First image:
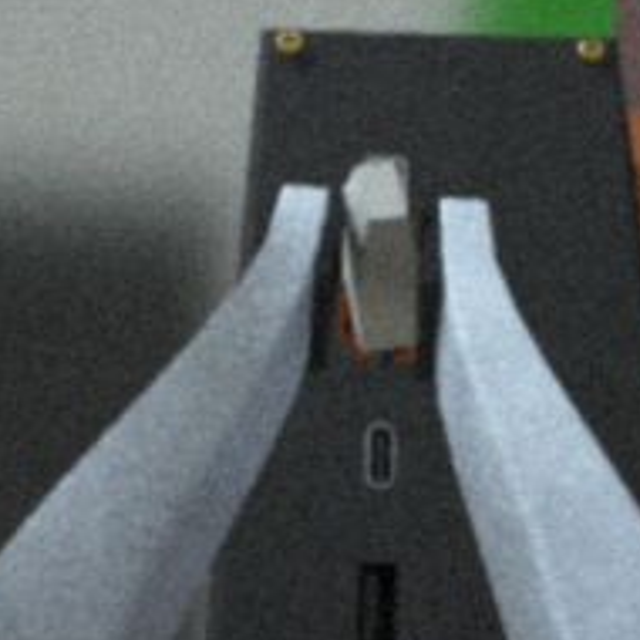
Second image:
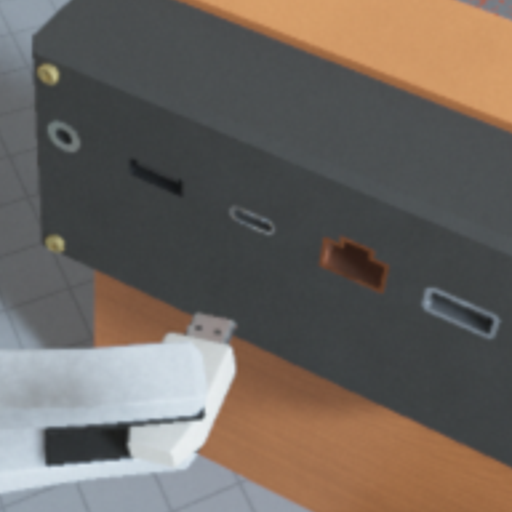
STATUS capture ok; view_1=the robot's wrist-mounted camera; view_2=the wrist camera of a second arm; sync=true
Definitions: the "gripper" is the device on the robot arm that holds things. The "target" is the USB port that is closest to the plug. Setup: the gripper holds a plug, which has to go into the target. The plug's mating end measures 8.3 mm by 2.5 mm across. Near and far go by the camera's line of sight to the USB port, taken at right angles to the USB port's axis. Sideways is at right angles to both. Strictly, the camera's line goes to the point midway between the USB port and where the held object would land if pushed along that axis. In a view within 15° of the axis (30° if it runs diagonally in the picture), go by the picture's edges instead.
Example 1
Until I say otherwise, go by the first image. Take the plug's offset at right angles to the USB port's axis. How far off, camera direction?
5.3 mm too far from the camera.
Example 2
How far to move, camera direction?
5.3 mm toward the camera.
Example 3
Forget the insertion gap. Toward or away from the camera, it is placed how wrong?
Too far away from the camera
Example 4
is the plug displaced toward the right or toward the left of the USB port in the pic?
toward the left
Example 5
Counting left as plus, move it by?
-1.3 mm
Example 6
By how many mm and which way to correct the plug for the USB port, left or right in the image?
1.3 mm right
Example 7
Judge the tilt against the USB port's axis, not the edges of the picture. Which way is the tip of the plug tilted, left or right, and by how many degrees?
Right, 1.6 degrees
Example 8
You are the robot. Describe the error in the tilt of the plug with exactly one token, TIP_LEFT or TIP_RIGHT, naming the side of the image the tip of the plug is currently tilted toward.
TIP_RIGHT
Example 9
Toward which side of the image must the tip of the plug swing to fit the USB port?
Left
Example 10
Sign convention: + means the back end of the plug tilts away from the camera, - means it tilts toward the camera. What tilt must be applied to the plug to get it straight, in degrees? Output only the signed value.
-7.3
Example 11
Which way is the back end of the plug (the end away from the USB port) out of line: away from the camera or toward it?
Away from the camera
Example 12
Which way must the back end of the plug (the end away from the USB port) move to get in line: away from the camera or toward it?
Toward it
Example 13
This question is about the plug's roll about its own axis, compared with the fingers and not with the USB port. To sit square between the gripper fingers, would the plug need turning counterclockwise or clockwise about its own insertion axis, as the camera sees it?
Clockwise
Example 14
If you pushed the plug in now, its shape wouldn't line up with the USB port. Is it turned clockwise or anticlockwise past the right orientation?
It's turned anticlockwise past it.
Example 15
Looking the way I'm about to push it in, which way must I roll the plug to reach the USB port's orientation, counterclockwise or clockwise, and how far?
Clockwise, 10.9°.
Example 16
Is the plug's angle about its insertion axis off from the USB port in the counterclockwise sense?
Yes.
